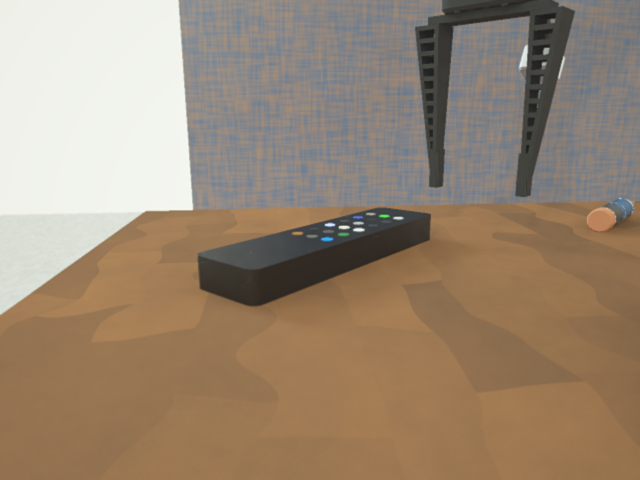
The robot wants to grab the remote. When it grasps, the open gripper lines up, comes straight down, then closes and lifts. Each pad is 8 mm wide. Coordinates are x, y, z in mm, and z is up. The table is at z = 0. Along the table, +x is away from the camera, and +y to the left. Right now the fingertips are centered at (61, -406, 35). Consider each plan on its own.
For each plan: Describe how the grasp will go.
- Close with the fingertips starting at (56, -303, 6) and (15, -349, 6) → It's held firmly, and lifts cleanly.
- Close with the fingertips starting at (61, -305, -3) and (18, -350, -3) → A finger hits the table on the way in.
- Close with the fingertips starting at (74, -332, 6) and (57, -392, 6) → A finger hits the remote on the way in.
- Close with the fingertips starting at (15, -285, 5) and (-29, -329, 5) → A finger hits the remote on the way in.
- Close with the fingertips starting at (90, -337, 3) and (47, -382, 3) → A finger catches its edge, and pushes it aside.
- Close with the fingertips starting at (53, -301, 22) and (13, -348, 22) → The fingers miss it, and close on air.
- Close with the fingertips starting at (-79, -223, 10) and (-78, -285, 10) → It slips out as the fingers close.
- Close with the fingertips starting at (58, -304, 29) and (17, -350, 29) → The fingers miss it, and close on air.
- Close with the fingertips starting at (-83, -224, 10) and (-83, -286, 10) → It slips out as the fingers close.
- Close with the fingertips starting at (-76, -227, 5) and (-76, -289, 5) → It slips out as the fingers close.
